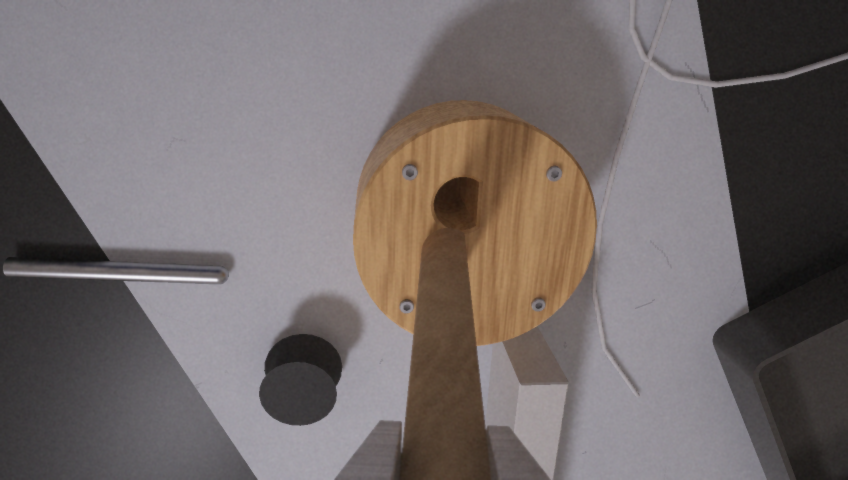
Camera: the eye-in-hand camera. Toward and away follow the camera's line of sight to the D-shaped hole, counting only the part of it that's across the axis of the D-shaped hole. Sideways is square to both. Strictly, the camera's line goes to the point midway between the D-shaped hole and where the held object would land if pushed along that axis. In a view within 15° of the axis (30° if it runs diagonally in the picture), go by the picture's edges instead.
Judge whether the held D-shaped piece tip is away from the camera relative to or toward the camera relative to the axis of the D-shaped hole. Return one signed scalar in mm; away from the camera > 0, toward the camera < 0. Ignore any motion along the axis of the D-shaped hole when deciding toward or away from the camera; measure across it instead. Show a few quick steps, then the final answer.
Tip at (448, 252), D-shaped hole at (461, 205)
Gap along the axis ≈ 1.2 mm
Pushed straight in, it lands at (447, 251)
Its miss has a component of 37.1 px away from the camera
Scale that way ≈ 2.97 px/mm
Offset = 37.1 / 2.97 = 12.5 mm
So: 12.5
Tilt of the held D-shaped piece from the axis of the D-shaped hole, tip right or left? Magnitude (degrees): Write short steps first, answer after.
Tip at (448, 252)
50 mm back along its center line: (449, 336)
If it were straight, that would be at (476, 336)
The difference has a component of 24.6 px left
At about 4.36 px/mm, that's 24.6 / 4.36 = 5.6 mm
Its back end leans asin(5.6 / 50) = 6° that way, so its tip points right
So: right, 6°
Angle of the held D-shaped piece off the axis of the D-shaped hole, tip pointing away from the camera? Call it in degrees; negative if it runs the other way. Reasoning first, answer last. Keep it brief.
Tip at (448, 252)
50 mm back along its center line: (449, 336)
If it were straight, that would be at (476, 336)
The difference has a component of 8.8 px toward the camera
At about 3.76 px/mm, that's 8.8 / 3.76 = 2.3 mm
Its back end leans asin(2.3 / 50) = 3° that way, so its tip points away from the camera
So: 3
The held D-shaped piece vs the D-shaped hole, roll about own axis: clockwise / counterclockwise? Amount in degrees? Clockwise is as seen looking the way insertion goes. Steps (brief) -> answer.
Across its tip, its midline runs from (427, 252) to (468, 253)
Matched to the D-shaped hole, that would run from (427, 252) to (468, 253)
So it's rolled about 0°
So: 0°
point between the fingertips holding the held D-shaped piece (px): (442, 454)
